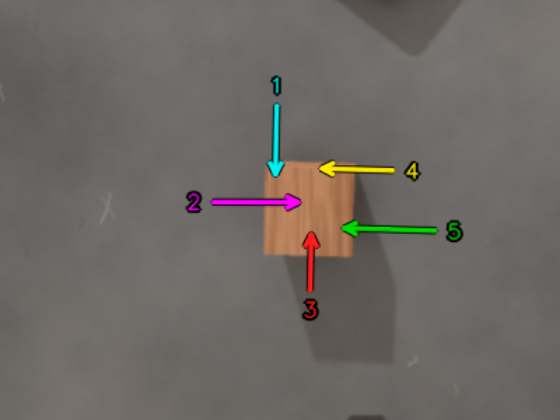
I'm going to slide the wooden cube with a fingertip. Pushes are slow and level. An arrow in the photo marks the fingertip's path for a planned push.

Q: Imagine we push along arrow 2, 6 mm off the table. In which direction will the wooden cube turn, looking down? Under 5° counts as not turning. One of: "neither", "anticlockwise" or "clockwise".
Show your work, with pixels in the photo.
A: The push goes from (213, 202) to (298, 202).
In the photo, it goes mostly right.
The center of mass is at (312, 205). Projected to the push's height, it's at (315, 202).
The push's line passes through the center of mass.
Pushing right, through the center of mass, slides it with almost no turn.
Answer: neither
